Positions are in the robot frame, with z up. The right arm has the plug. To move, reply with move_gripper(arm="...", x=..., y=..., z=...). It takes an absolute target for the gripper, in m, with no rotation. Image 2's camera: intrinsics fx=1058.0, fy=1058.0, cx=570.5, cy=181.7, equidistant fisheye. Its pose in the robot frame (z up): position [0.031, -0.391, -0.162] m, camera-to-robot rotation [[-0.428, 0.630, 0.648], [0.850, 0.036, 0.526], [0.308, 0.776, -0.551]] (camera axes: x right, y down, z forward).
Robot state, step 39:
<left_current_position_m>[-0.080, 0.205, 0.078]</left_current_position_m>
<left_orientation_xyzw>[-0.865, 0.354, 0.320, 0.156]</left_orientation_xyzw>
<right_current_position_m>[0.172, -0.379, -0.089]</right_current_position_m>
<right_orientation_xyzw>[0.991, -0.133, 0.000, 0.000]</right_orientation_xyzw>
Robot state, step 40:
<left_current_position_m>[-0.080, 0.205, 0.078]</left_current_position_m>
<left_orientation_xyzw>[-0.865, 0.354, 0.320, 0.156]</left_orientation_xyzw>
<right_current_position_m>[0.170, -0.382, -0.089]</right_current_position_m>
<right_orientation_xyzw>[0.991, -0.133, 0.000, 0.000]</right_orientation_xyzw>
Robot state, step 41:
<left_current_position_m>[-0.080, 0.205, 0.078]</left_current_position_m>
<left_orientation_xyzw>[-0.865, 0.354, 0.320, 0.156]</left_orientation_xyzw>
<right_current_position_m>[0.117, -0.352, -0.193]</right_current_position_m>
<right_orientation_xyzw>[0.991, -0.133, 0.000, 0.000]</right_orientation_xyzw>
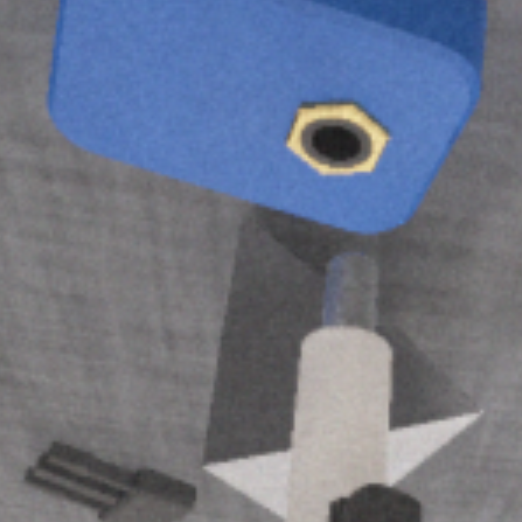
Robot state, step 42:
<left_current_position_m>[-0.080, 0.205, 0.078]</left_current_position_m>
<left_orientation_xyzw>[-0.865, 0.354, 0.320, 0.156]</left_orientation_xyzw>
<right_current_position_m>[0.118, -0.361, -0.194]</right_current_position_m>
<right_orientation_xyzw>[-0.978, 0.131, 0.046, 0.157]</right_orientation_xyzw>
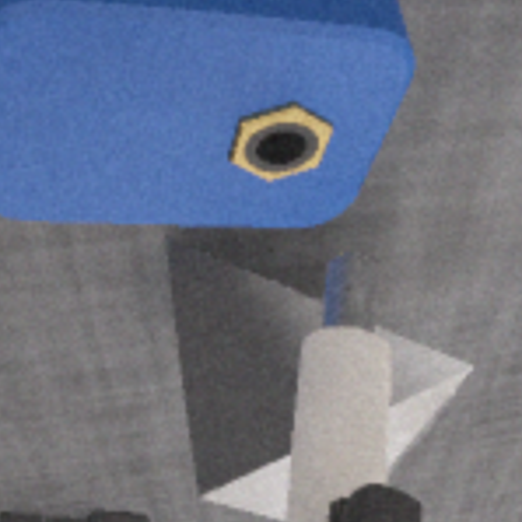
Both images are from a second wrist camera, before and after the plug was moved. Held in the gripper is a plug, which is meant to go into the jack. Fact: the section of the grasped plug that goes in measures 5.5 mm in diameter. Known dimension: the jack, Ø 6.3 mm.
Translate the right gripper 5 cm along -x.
move_gripper(arm="right", x=0.068, y=-0.361, z=-0.194)
